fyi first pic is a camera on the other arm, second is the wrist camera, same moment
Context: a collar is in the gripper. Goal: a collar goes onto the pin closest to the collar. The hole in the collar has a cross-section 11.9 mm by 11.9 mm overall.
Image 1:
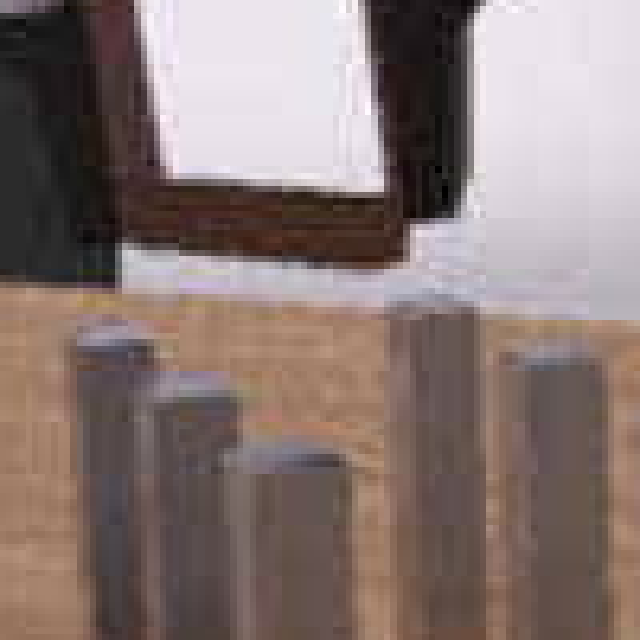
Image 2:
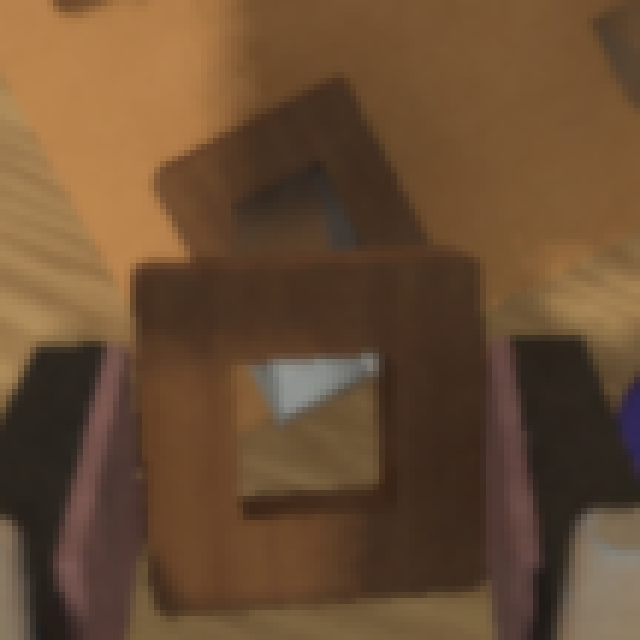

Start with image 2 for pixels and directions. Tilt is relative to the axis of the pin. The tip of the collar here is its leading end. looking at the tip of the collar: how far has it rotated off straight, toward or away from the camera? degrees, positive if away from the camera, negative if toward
+5°

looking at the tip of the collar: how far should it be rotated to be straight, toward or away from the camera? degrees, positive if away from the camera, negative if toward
-5°

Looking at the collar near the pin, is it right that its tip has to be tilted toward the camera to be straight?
Yes

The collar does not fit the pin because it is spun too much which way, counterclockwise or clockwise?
clockwise

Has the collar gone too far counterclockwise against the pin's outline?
No

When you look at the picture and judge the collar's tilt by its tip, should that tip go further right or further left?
The tip should go further right.

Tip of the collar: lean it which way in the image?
Right
